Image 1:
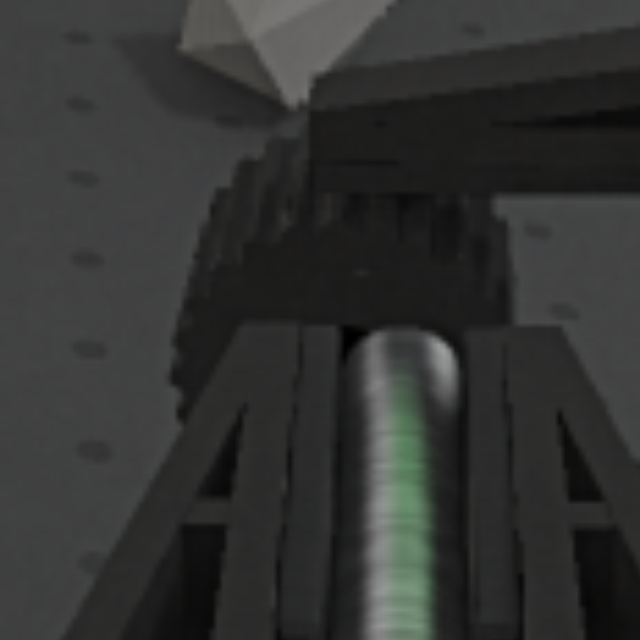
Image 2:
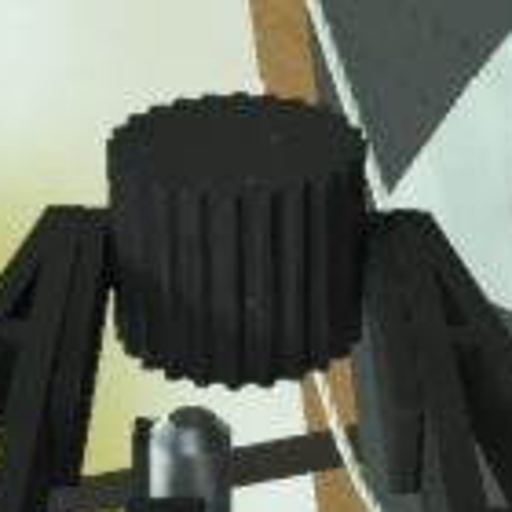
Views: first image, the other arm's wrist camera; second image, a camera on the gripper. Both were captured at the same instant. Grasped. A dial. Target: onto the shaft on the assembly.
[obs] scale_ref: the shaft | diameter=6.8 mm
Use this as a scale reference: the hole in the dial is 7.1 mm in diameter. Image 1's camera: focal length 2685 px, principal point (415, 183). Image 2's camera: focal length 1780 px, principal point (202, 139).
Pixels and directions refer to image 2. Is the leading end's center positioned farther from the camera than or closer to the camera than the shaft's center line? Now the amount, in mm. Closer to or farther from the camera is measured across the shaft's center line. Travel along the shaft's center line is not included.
3.5 mm farther
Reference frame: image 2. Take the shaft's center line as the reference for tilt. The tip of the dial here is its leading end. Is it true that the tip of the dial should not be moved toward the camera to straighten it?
No
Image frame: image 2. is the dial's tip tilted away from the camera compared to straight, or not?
yes
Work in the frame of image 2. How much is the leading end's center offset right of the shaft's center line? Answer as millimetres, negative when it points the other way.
3.8
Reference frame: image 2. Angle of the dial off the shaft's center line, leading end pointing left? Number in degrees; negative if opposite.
-2
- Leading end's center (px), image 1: (341, 377)
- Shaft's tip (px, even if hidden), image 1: (401, 370)
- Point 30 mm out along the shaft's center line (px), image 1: (403, 181)
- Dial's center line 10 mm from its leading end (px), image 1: (350, 306)
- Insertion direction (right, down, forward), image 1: [0.00, 0.36, -0.93]
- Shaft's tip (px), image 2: (192, 417)
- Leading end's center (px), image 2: (238, 324)
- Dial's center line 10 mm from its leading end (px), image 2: (236, 217)
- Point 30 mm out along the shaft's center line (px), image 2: (192, 80)
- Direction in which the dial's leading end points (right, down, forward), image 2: [0.02, 0.91, 0.41]
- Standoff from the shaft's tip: 7.0 mm
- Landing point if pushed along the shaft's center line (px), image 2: (237, 396)
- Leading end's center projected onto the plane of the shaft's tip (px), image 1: (338, 429)
